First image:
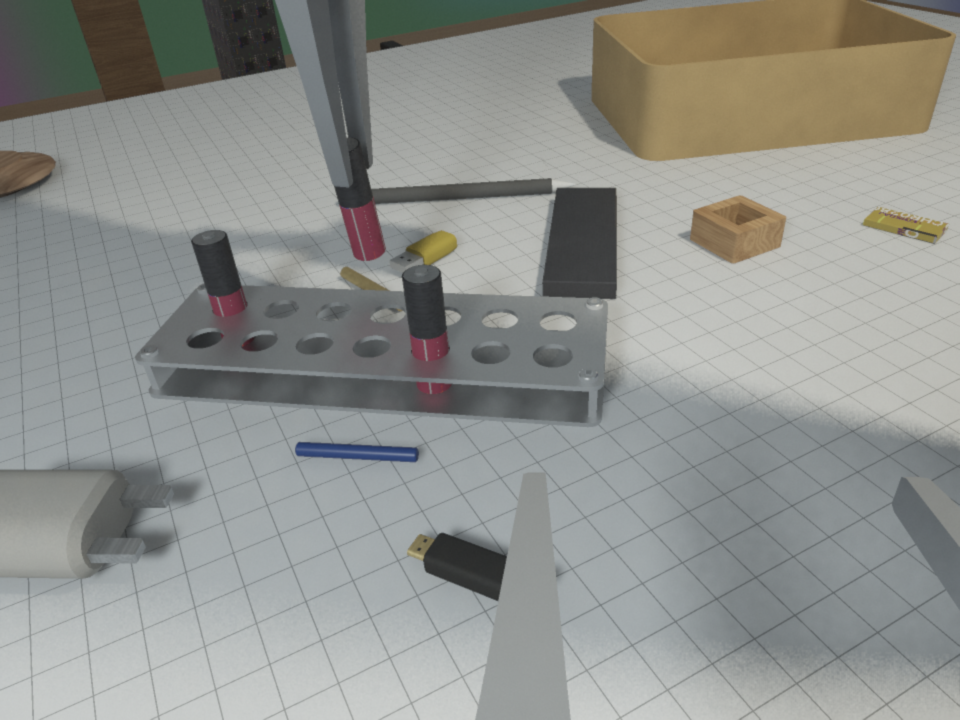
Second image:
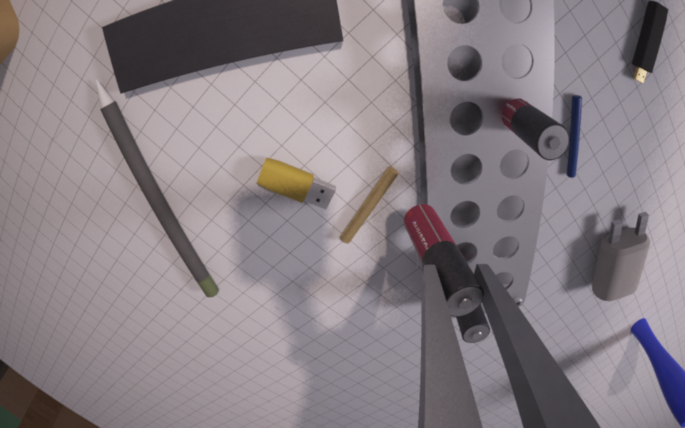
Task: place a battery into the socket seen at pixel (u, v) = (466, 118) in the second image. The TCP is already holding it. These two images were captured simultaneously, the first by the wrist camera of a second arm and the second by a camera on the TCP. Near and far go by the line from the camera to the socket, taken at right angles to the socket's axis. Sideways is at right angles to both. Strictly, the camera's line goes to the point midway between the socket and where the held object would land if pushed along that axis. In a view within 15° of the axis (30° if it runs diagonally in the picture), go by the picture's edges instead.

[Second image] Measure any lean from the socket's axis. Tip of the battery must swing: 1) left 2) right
2

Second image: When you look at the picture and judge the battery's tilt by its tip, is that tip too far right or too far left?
The tip is too far left.

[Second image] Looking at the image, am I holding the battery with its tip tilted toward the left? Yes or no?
Yes

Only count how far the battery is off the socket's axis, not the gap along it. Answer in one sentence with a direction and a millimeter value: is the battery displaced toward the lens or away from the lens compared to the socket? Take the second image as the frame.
It is displaced 22 mm away from the lens.

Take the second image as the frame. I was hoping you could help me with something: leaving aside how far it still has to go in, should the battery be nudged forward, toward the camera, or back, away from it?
forward

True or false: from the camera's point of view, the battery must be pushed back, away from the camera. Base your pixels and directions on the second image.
False

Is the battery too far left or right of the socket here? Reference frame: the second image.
left

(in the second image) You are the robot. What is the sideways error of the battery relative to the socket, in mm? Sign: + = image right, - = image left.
-38 mm

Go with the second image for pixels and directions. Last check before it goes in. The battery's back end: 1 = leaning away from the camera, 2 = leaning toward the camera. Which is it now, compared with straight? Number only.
1
